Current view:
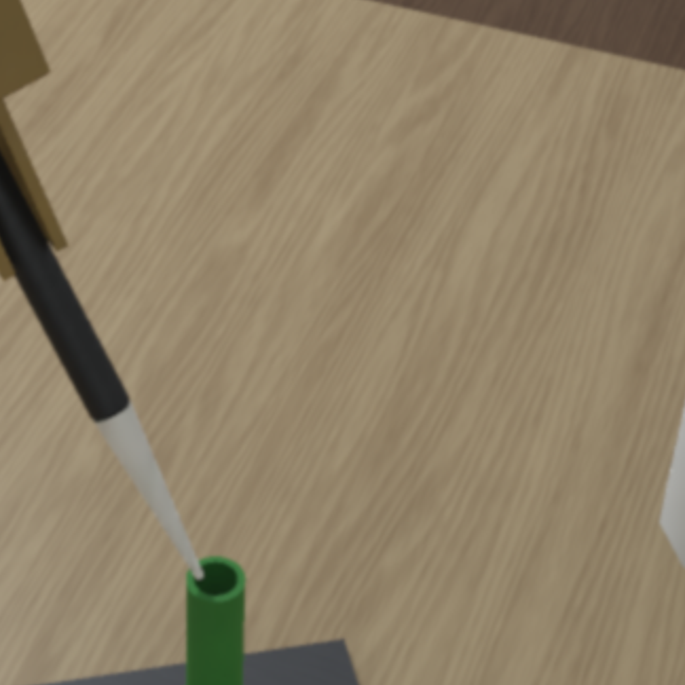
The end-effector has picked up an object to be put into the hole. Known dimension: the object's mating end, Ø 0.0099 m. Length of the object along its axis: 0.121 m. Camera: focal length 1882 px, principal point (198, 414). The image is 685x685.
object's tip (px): (200, 577)
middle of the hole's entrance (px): (215, 578)
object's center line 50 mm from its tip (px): (106, 400)
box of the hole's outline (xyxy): [193, 561, 238, 595]
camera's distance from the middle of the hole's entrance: 45.6 cm
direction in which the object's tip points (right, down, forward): [0.44, 0.85, 0.31]
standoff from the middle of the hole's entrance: 2 mm
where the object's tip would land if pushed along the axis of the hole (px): (200, 582)
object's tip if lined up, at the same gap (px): (215, 572)
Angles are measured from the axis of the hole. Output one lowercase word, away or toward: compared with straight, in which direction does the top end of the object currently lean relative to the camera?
away
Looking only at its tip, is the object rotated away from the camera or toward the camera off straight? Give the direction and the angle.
Toward the camera, 24°
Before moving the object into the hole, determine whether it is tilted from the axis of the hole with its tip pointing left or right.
right
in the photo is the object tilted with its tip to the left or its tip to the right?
right
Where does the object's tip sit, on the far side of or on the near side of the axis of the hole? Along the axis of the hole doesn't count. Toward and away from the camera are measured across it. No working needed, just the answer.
near side
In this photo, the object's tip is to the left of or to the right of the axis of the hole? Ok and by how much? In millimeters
left, 4 mm
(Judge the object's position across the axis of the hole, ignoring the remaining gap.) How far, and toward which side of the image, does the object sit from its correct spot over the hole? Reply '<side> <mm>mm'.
left 4mm
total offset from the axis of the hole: 4 mm
